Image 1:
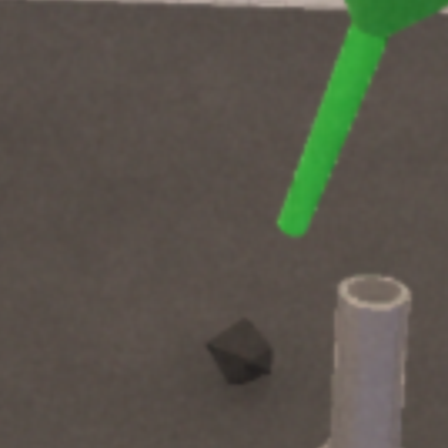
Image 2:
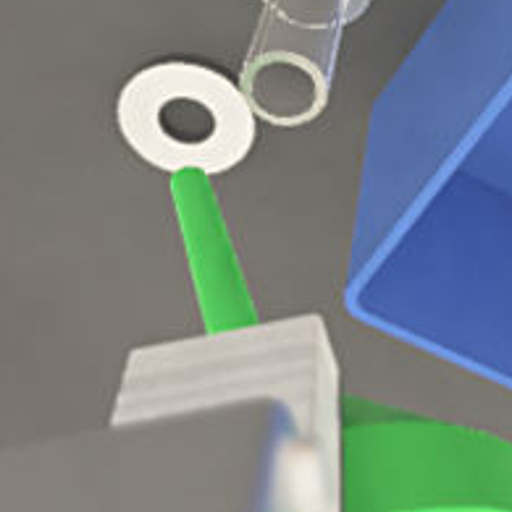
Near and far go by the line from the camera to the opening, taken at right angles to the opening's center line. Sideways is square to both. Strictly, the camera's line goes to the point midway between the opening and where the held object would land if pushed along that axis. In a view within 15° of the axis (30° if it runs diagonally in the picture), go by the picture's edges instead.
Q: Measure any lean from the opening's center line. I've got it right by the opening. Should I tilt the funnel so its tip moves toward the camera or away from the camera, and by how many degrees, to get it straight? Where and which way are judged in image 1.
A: Tip toward the camera, 13.5°
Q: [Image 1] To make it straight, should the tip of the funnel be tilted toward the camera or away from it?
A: The tip should be tilted 13.5° toward the camera.
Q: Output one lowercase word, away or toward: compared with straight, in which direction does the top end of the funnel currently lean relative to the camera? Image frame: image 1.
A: toward
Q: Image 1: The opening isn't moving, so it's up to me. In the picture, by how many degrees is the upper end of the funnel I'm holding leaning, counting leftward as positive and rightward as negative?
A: -15.9°
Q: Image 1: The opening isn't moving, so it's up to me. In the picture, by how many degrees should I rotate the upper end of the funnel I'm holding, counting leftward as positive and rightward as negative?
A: 15.9°
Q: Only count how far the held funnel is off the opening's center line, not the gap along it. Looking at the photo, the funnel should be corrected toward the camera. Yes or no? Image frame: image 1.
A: Yes
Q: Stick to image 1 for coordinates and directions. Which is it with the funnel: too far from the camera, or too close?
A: Too far from the camera, 0.7 mm.
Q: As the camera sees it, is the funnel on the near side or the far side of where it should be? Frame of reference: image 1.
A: the far side
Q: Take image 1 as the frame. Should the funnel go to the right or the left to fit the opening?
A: It should go to the right.
